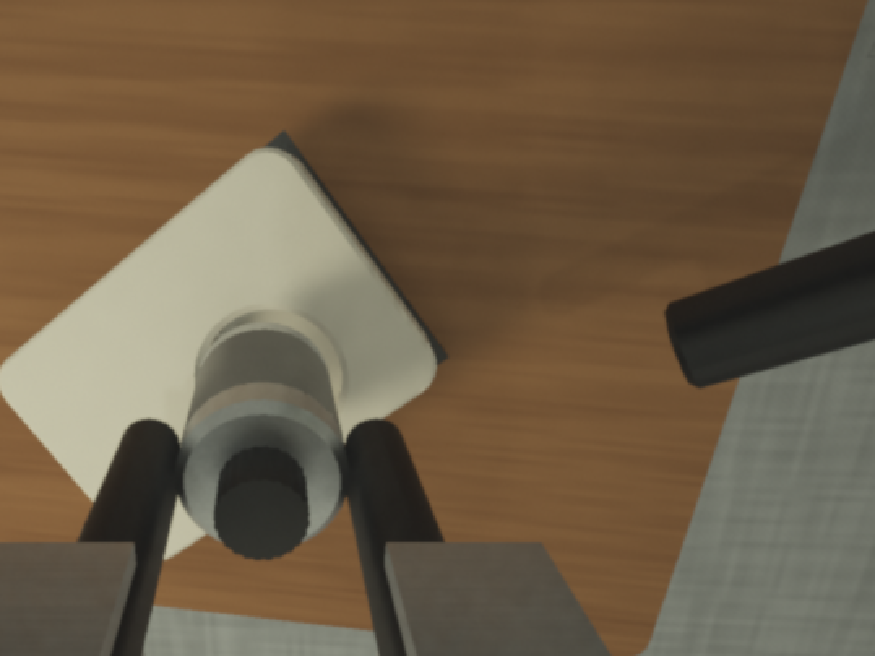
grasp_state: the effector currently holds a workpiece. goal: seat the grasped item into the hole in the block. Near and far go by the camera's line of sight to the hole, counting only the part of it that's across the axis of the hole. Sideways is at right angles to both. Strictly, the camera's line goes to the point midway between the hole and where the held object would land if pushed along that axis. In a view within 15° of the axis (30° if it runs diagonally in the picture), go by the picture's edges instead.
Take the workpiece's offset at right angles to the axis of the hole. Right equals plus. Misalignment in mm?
-1 mm
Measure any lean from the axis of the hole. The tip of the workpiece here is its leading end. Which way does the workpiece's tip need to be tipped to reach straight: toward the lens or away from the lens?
Away from the lens, by 3°.
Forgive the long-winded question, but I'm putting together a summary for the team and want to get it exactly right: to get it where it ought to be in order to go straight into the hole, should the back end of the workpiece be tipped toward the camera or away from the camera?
Toward
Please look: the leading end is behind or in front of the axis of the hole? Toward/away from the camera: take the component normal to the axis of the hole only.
in front
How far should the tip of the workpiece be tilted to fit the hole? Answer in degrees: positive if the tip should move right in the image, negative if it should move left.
+10°
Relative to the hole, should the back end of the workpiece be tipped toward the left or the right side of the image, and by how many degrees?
Toward the left side, 10 degrees
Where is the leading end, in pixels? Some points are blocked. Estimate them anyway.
(263, 381)
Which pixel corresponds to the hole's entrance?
(270, 380)
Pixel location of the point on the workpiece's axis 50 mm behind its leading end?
(262, 482)
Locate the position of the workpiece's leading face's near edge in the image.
(289, 333)
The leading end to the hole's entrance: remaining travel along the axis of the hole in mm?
11 mm
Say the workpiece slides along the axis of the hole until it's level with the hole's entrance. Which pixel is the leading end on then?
(269, 371)
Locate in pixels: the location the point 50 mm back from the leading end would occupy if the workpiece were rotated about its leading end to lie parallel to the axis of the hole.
(225, 454)
